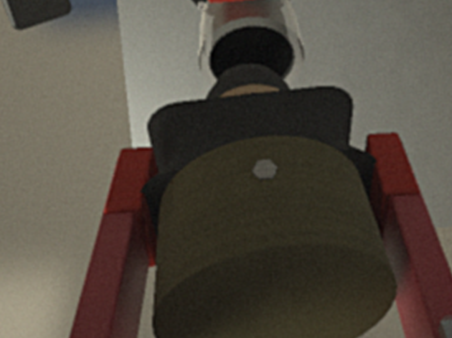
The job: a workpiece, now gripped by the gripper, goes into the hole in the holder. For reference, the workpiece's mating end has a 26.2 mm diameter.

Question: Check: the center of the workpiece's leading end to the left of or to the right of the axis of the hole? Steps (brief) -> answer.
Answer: Tip at (247, 89), hole at (252, 60)
Gap along the axis ≈ 12.9 mm
Pushed straight in, it lands at (245, 61)
Its miss has a component of 7.0 px left
Scale that way ≈ 3.0 px/mm
Offset = 7.0 / 3.0 = 2.3 mm
Answer: left
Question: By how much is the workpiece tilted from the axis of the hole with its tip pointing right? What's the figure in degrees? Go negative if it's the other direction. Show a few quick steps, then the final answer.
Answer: Tip at (247, 89)
50 mm back along its center line: (269, 252)
If it were straight, that would be at (259, 254)
The difference has a component of 10.0 px right
At about 4.65 px/mm, that's 10.0 / 4.65 = 2.2 mm
Its rear end leans asin(2.2 / 50) = 3° that way, so its tip points left
Answer: -3
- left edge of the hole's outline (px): (211, 64)
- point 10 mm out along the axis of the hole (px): (254, 81)
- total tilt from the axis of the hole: 2 degrees
